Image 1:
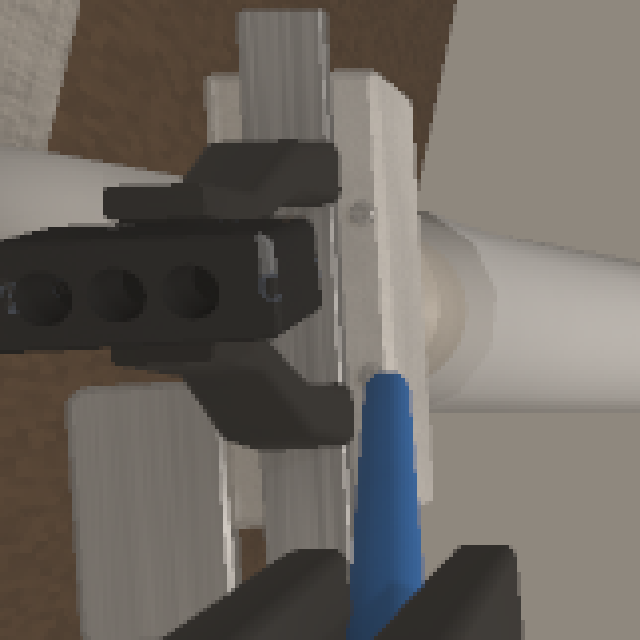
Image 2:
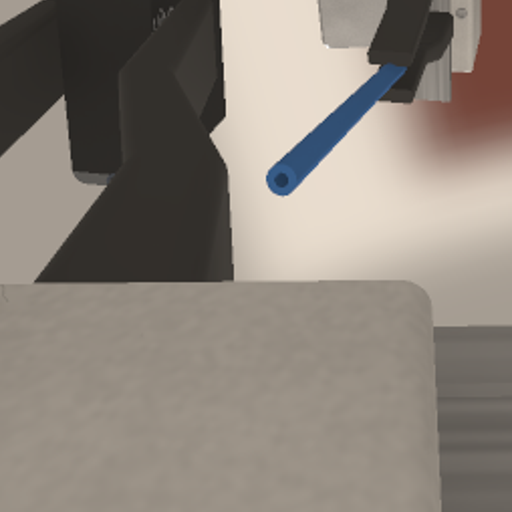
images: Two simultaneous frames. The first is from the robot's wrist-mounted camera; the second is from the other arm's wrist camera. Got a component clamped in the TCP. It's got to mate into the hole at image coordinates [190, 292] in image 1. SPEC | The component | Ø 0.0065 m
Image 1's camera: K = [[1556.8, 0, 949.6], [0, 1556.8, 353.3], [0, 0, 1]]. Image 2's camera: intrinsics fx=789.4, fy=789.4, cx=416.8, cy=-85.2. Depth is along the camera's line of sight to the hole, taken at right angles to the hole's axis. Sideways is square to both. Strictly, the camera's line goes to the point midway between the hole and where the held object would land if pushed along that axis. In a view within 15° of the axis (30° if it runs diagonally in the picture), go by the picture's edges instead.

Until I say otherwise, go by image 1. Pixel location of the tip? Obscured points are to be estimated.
(387, 392)
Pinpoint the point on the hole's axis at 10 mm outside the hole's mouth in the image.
(167, 302)
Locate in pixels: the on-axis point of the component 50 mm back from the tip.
(387, 476)
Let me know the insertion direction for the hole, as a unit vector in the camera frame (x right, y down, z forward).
[-0.15, -0.19, 0.97]
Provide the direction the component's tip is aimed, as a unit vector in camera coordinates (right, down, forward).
[-0.33, -0.17, 0.93]
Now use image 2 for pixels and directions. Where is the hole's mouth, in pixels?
(185, 59)
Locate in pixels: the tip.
(281, 180)
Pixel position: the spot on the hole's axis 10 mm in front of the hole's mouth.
(209, 40)
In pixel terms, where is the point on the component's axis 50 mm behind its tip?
(347, 115)
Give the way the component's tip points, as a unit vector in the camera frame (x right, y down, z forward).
[-0.18, 0.01, -0.98]
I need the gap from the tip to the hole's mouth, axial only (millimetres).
7 mm
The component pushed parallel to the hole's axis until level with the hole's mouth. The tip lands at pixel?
(268, 200)
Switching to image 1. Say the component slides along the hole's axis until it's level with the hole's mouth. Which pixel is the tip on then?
(397, 382)
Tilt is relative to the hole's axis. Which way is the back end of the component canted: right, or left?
It's canted right.
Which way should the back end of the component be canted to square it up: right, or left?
It should be canted left.
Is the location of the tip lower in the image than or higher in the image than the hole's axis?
lower
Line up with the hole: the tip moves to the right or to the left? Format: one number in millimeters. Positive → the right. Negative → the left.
-28
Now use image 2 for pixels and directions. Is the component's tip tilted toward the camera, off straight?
Yes.
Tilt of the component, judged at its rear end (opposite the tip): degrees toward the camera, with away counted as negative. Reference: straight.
-8.5°
